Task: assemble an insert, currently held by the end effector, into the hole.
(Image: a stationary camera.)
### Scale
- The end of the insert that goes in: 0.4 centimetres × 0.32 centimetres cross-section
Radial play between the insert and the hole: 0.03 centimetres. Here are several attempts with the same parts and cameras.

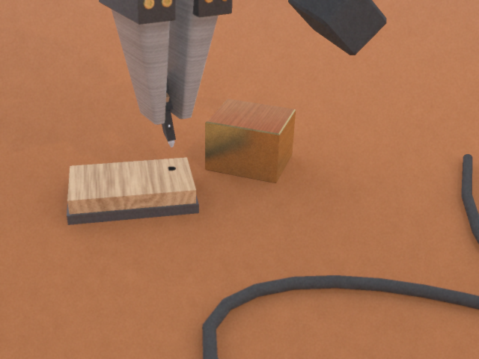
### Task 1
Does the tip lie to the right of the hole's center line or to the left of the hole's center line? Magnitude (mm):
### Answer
0 mm

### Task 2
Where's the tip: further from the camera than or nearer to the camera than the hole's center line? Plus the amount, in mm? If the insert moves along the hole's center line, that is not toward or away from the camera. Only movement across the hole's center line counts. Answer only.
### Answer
4 mm further

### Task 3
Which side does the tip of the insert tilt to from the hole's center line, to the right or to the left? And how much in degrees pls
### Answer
8° right

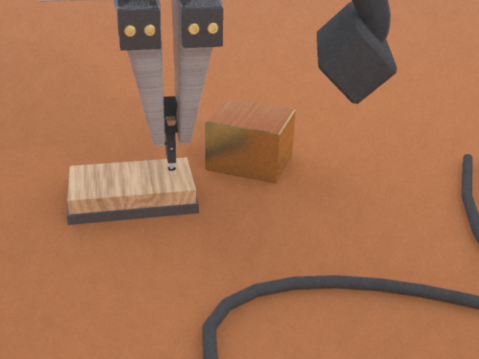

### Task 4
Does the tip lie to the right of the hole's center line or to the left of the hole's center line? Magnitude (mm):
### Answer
0 mm

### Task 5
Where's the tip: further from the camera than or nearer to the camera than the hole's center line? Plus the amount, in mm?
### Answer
0 mm

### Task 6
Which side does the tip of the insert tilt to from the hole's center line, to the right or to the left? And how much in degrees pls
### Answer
0°

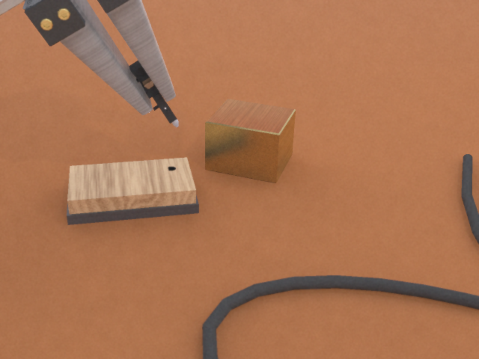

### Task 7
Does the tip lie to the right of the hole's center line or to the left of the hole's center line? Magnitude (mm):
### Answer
4 mm right

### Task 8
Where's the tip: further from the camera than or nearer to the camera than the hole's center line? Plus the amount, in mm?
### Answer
2 mm further

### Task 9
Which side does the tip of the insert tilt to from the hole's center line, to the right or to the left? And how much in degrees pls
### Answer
28° right

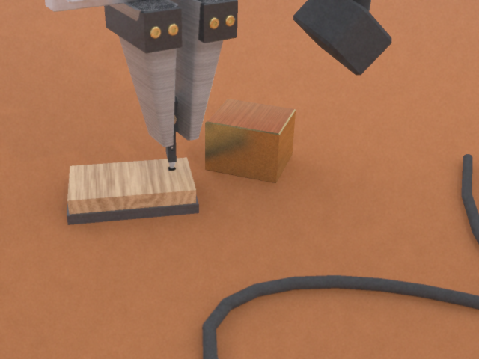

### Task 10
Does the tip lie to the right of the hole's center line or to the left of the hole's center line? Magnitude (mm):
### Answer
0 mm

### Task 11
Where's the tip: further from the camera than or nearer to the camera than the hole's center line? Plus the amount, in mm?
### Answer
0 mm

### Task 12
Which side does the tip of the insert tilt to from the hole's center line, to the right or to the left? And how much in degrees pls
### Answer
0°
